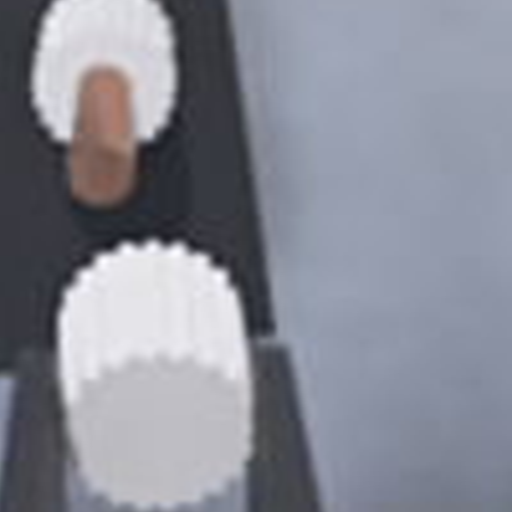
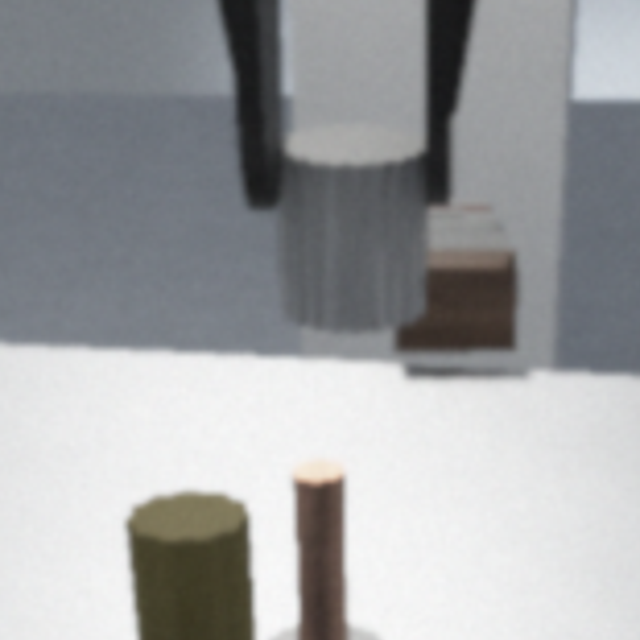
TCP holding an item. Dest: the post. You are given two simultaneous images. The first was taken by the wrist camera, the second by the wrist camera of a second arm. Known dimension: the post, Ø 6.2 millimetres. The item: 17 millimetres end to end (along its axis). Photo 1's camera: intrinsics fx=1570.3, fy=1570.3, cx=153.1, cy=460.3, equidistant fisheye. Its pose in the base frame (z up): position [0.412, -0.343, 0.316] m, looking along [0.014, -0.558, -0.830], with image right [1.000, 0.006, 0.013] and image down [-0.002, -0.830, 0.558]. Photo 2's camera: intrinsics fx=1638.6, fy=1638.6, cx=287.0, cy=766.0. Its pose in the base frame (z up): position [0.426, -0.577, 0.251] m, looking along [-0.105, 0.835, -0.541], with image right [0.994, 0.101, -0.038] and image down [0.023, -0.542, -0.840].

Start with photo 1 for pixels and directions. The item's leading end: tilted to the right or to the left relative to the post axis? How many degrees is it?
left, 1.5°

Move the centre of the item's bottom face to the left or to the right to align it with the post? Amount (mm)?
left, 4.6 mm

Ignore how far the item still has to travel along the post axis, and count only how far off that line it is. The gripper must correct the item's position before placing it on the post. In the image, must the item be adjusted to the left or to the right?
To the left

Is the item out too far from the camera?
Yes

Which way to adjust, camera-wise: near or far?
Near.
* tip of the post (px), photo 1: (100,174)
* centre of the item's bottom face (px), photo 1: (150,321)
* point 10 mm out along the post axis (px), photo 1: (98,219)
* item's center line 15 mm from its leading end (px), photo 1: (157,422)
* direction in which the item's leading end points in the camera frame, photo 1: [-0.04, -0.59, 0.80]
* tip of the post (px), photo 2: (318,469)
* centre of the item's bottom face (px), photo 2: (352,307)
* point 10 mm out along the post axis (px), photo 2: (316,384)
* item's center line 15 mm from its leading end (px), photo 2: (353,159)
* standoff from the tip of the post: 20.0 mm
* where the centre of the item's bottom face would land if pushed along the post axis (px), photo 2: (355,486)
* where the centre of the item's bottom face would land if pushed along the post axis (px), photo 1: (148,220)

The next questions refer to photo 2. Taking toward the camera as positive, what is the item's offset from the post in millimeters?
5.2 mm

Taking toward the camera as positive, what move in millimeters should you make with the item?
-5.2 mm
